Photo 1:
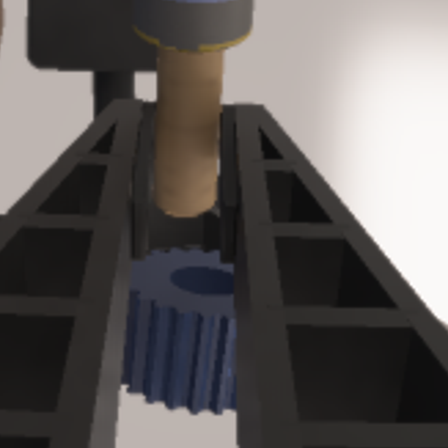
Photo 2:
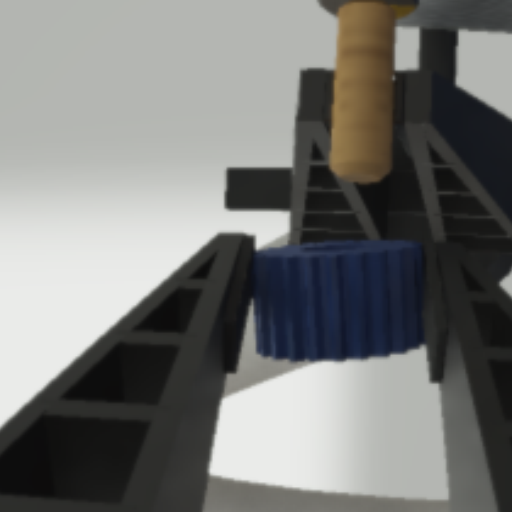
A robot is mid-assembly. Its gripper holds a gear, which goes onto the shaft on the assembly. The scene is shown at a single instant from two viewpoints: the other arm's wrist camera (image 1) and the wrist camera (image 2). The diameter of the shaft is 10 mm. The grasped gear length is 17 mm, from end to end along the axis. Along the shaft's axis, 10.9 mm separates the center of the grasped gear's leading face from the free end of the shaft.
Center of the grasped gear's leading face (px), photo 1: [206, 280]
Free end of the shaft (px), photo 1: [183, 206]
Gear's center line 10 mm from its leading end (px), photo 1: [199, 336]
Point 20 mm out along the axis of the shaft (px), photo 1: [179, 304]
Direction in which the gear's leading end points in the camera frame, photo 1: [0.11, -0.95, -0.30]
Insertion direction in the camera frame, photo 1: [0.05, -0.85, -0.53]
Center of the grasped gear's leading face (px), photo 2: [335, 247]
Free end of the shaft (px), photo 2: [360, 178]
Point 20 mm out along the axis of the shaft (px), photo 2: [354, 298]
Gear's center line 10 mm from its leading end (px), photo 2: [339, 306]
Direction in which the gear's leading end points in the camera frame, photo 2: [-0.05, -0.99, -0.15]
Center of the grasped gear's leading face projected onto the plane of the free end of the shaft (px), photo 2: [338, 184]
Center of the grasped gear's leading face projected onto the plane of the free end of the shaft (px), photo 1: [210, 224]
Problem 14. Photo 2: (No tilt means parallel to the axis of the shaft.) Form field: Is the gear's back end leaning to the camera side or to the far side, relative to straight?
The back end leans 13.5° to the far side.
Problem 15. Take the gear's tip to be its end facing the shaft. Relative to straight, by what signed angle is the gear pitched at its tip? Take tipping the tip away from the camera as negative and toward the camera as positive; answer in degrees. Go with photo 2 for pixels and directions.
+13.5°
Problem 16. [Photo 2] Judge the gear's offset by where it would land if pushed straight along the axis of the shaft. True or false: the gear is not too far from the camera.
False
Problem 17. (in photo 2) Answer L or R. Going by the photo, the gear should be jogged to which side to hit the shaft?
R
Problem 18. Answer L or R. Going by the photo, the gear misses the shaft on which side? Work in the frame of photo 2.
L
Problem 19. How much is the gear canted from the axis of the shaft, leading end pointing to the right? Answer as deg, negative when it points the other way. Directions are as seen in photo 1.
3.5
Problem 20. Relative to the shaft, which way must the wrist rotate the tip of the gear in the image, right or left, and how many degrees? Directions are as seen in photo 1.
Left, 3.5 degrees
